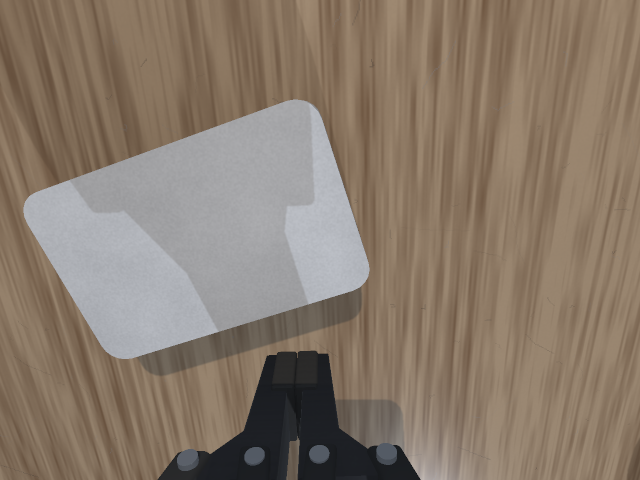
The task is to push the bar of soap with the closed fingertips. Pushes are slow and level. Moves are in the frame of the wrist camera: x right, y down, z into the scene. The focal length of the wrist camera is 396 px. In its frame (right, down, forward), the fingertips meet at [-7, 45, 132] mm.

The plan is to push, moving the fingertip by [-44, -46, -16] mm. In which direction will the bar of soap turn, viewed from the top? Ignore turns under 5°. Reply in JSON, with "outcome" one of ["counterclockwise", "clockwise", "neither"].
{"outcome": "clockwise"}

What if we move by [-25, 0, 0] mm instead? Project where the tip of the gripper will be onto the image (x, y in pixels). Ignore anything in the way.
[223, 376]
